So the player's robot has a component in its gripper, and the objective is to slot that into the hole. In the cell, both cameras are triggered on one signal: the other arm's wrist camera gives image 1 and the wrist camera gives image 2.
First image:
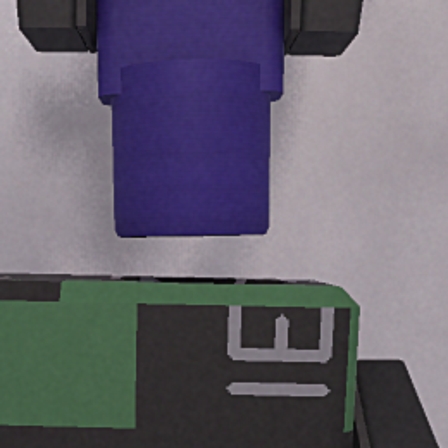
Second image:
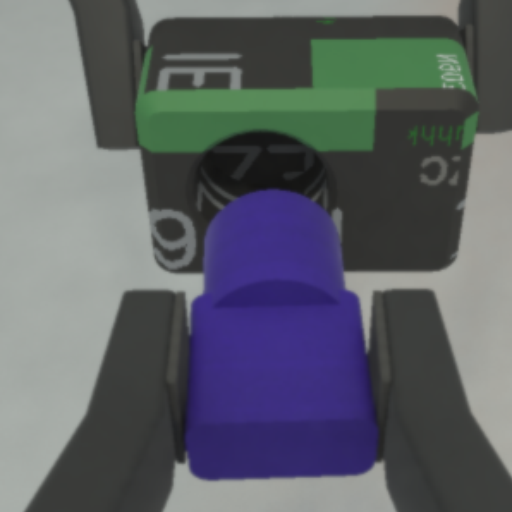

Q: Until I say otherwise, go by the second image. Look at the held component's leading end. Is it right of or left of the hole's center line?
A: Right

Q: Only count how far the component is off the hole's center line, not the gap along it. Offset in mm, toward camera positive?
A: -4.7 mm

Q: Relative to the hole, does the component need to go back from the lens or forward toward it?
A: Forward toward the lens, 4.7 mm.

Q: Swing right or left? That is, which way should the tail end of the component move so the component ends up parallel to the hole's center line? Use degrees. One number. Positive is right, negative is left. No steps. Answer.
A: -2.1

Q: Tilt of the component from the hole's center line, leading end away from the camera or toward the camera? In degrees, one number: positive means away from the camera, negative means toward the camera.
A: 0.1

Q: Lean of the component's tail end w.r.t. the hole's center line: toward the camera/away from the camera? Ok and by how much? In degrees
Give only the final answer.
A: Toward, 0.1°
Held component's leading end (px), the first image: [191, 235]
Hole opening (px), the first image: [202, 280]
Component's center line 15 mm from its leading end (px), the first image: [190, 115]
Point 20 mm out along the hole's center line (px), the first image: [207, 114]
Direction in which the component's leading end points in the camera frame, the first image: [0.02, 0.98, 0.18]
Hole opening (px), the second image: [261, 194]
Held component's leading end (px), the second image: [271, 242]
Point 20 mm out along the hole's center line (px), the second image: [259, 282]
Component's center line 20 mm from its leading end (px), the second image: [276, 336]
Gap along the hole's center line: 5.5 mm
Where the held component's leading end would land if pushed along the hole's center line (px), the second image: [272, 220]
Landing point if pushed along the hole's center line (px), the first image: [190, 279]
